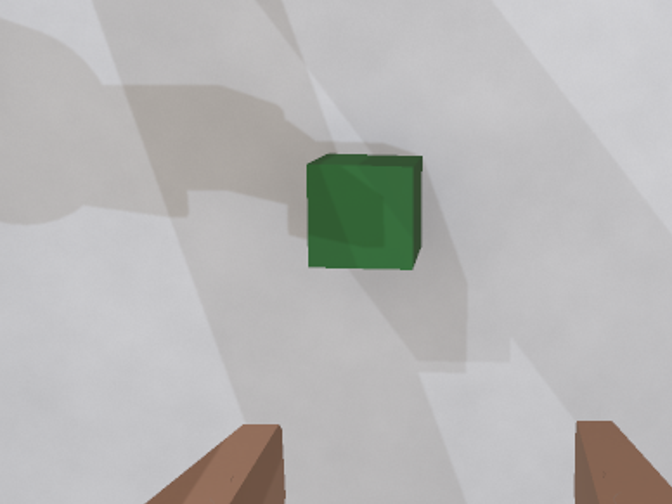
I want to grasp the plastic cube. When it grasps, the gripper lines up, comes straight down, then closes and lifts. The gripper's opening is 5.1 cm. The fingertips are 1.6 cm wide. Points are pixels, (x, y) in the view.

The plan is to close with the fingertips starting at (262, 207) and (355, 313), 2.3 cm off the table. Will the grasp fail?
Yes.
